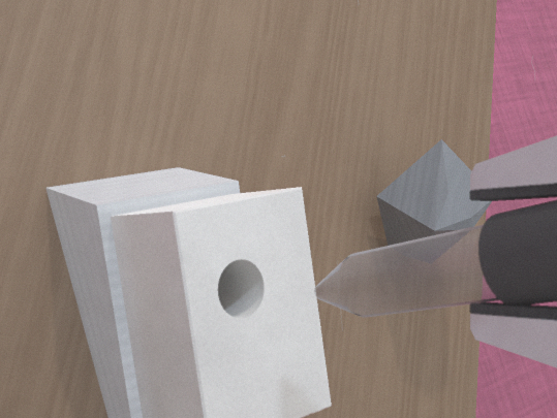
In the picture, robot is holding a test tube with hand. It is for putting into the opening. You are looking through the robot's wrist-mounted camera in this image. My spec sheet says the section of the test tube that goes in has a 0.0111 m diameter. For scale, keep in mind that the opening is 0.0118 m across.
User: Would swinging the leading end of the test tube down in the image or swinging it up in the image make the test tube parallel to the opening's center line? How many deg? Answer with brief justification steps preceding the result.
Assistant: Leading end at (319, 292)
30 mm back along its center line: (464, 266)
If it were straight, that would be at (466, 301)
The difference has a component of 34.3 px up in the image
At about 6.75 px/mm, that's 34.3 / 6.75 = 5.1 mm
Its back end leans asin(5.1 / 30) = 10° that way, so its leading end points down in the image
Answer: Up, 10°

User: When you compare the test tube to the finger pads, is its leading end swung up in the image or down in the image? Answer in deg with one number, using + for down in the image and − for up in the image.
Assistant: +10

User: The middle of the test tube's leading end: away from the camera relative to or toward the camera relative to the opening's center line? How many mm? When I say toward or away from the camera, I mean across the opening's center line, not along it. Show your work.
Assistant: Leading end at (319, 292), opening at (241, 288)
Gap along the axis ≈ 18.1 mm
Pushed straight in, it lands at (255, 288)
Its miss has a component of 13.9 px away from the camera
Scale that way ≈ 3.9 px/mm
Offset = 13.9 / 3.9 = 3.6 mm
Answer: Away, 3.6 mm

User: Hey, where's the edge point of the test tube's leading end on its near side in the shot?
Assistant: (314, 291)

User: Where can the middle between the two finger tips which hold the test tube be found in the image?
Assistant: (478, 251)

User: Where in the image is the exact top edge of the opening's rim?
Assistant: (243, 259)

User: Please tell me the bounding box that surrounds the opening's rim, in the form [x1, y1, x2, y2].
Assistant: [217, 259, 264, 318]

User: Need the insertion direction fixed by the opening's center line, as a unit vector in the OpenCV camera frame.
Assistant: [-0.52, 0.00, 0.85]

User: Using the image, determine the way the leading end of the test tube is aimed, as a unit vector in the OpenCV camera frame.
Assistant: [-0.52, 0.17, 0.84]
